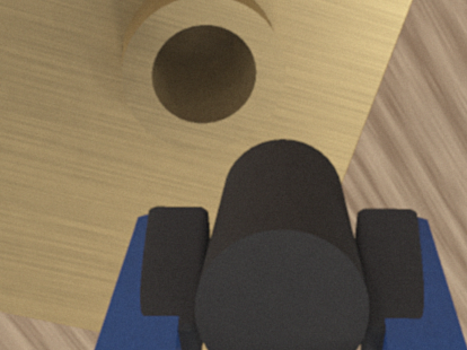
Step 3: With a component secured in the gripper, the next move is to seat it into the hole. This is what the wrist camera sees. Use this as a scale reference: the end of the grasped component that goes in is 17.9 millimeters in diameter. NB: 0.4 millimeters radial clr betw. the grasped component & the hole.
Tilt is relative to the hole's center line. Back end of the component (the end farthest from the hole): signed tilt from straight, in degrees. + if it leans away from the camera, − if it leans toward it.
-6°
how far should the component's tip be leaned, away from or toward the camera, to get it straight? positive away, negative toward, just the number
-6°
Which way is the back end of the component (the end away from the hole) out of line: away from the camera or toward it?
Toward it
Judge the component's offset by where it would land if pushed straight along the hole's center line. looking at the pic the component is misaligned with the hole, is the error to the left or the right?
to the right
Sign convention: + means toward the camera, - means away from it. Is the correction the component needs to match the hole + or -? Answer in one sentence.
The correction is +.
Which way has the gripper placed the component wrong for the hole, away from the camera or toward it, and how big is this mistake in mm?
Away from the camera, 5 mm.
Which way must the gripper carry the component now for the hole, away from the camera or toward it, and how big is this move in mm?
Toward the camera, 5 mm.
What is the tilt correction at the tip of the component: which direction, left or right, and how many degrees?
Left, 8°
